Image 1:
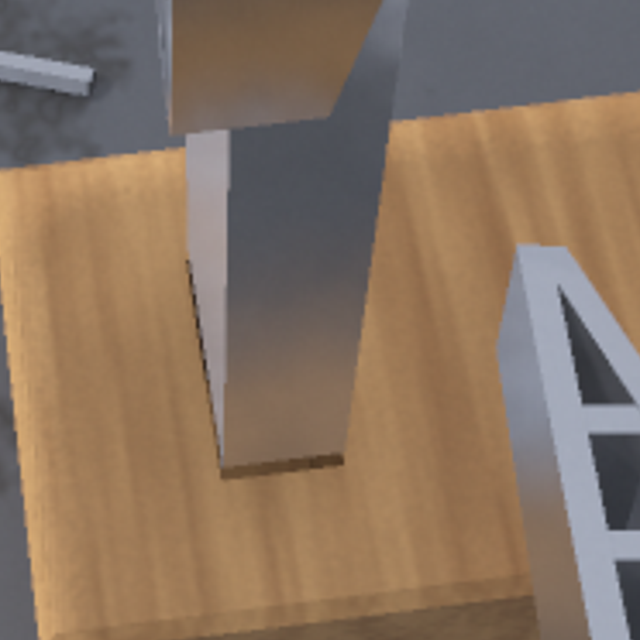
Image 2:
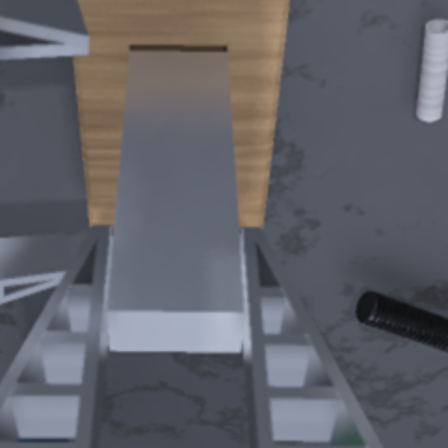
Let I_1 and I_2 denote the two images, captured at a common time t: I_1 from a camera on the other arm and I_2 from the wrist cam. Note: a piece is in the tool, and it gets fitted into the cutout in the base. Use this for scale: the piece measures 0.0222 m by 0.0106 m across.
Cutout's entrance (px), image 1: (263, 359)
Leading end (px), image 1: (264, 346)
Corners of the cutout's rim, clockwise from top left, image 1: (186, 259), (302, 245), (344, 465), (221, 480)
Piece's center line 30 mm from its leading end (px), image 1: (273, 172)
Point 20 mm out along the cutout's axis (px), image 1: (268, 251)
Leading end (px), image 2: (178, 71)
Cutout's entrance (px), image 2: (178, 65)
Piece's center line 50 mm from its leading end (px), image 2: (176, 224)
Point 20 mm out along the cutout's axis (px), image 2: (177, 117)
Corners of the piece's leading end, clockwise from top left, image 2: (129, 51), (227, 52), (225, 90), (131, 89)
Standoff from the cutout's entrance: 2.4 mm
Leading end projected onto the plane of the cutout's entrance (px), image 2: (178, 65)
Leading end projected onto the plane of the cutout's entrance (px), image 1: (263, 359)
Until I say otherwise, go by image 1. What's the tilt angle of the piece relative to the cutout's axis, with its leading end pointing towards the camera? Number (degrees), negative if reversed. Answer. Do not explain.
0
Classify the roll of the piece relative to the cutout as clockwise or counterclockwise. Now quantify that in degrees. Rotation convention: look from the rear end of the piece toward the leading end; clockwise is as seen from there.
0 degrees
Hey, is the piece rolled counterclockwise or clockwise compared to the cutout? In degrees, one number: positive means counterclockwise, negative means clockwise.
0
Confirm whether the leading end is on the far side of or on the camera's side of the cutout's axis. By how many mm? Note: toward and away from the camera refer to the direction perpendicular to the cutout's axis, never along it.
Far side, 0.1 mm
